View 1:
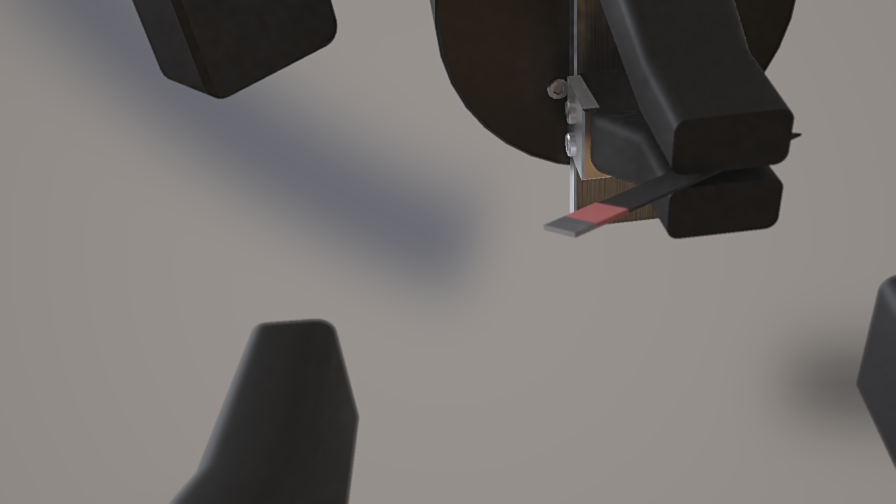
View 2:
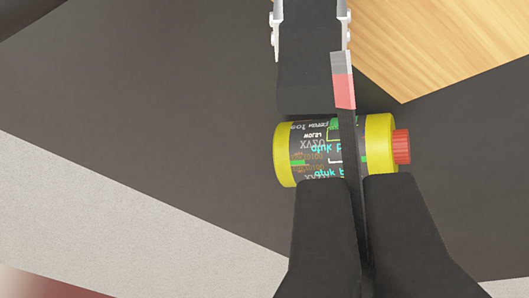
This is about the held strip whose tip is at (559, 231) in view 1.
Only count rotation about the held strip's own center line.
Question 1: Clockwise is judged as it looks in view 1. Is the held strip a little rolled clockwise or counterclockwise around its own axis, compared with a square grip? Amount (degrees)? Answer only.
Counterclockwise, 18.1 deg

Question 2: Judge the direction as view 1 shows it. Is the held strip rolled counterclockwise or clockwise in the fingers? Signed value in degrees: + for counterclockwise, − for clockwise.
18.1

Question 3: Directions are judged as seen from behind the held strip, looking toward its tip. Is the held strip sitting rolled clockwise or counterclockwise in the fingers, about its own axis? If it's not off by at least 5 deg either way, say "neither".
Clockwise
